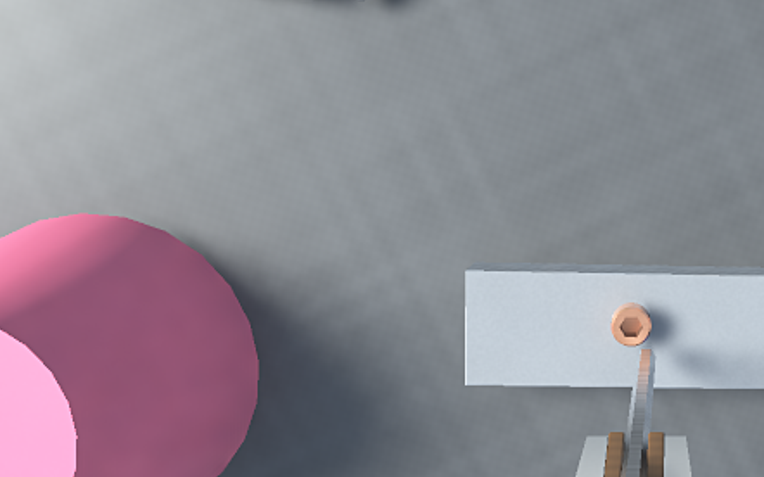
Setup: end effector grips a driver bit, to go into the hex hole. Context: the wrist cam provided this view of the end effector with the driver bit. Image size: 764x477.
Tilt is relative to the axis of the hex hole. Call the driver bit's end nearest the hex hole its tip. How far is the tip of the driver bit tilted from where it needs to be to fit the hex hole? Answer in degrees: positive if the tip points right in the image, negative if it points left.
+3°
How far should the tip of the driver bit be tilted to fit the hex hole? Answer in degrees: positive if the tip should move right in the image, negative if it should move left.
-3°
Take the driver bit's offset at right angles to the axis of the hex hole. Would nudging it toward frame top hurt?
No
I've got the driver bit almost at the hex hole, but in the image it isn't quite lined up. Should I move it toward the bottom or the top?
top
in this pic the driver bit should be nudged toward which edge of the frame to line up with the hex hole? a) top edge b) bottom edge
a
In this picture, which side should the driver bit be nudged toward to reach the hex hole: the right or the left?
It should be nudged toward the left.
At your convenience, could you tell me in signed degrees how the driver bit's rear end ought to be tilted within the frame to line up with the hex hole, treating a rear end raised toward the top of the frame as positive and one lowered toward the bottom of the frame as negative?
+4°
